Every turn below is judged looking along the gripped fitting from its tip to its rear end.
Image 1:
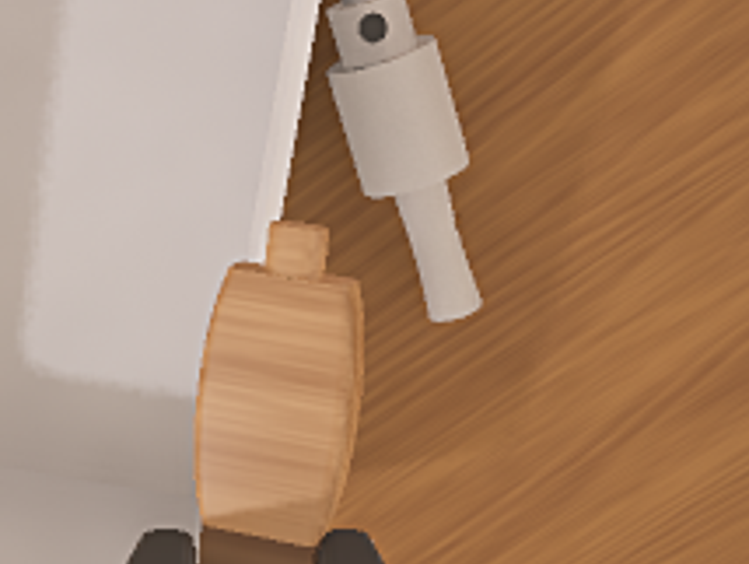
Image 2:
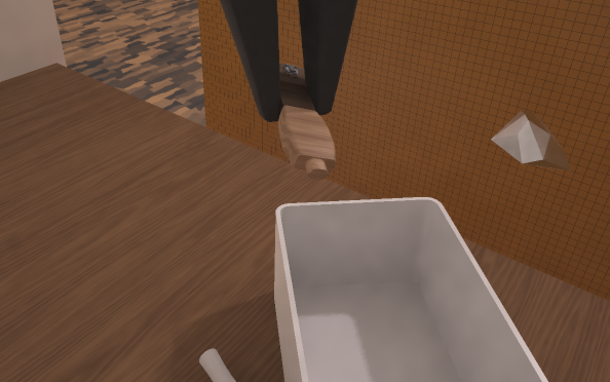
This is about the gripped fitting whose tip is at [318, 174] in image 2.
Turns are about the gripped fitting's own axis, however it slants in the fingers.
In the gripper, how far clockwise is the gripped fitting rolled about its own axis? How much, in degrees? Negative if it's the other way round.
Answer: 17
